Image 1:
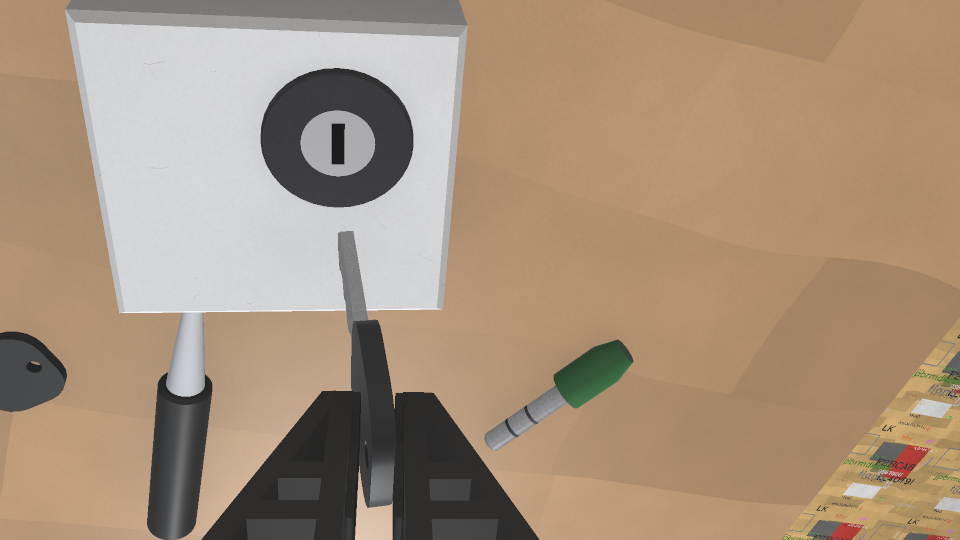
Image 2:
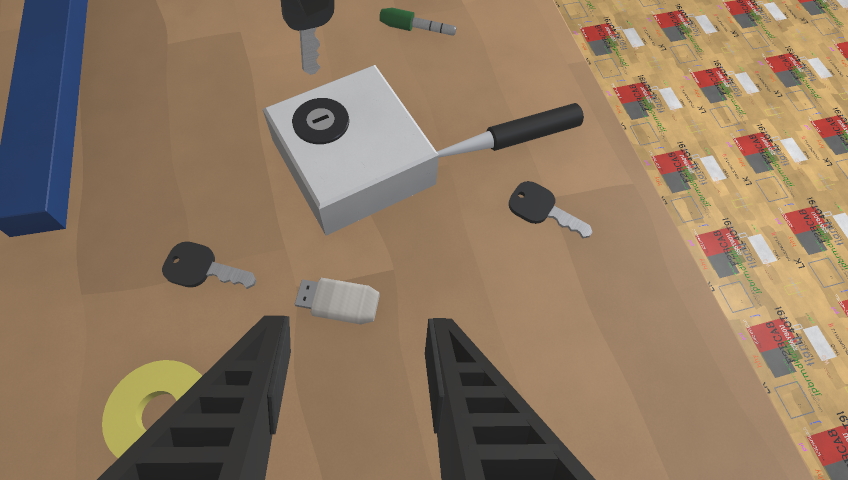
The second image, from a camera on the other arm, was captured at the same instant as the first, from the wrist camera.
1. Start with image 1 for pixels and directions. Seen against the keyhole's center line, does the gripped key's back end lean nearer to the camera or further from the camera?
further
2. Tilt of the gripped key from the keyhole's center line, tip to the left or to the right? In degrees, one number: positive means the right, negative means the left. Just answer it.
-5
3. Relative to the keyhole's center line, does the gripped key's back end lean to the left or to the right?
right
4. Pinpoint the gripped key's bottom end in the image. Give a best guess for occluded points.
(344, 238)
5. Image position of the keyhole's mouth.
(338, 144)
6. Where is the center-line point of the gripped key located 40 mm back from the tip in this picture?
(374, 428)
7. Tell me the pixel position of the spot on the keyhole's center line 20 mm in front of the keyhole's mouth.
(339, 195)
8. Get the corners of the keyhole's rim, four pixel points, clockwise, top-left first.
(331, 123), (344, 123), (344, 164), (331, 164)
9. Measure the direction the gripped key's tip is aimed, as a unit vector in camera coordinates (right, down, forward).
[-0.21, -0.69, 0.69]
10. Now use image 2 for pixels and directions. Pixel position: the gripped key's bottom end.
(311, 72)
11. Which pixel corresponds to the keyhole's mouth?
(320, 119)
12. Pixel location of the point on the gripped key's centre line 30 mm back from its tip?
(309, 17)
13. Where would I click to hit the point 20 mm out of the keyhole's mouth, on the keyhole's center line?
(315, 93)
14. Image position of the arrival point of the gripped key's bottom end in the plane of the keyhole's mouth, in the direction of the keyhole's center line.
(320, 117)
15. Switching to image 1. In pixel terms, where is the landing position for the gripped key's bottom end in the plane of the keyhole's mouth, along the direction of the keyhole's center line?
(342, 146)
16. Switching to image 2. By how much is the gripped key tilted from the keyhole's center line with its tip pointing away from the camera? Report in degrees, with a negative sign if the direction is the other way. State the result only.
-7
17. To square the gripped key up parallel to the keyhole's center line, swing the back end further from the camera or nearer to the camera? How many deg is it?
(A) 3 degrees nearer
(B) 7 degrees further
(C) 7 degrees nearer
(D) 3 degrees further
C
